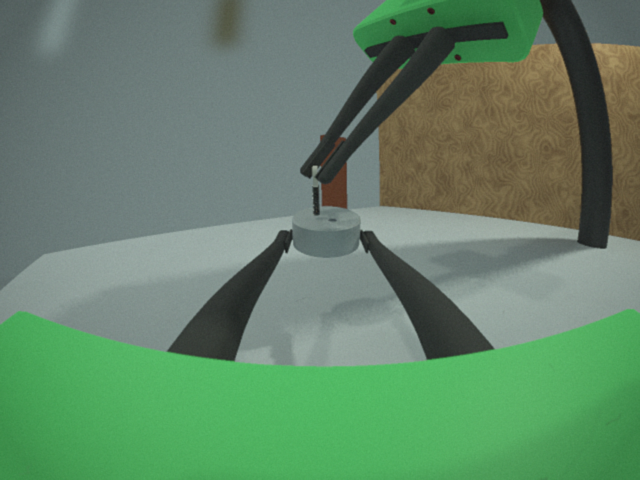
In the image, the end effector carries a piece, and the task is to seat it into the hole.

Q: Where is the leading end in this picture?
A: [316, 214]
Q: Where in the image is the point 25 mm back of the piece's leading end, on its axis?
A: [315, 169]
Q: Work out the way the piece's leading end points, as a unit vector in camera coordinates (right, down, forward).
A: [0.02, 0.90, 0.43]
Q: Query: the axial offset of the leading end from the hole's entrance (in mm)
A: 3 mm
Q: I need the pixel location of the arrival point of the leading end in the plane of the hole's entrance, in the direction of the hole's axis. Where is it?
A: [316, 219]
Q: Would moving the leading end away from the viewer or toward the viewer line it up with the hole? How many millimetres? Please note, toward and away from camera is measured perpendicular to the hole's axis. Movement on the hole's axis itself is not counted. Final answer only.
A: toward, 1 mm
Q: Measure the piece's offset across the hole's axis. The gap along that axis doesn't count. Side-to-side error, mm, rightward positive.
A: -9 mm
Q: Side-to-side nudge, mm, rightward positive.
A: 9 mm
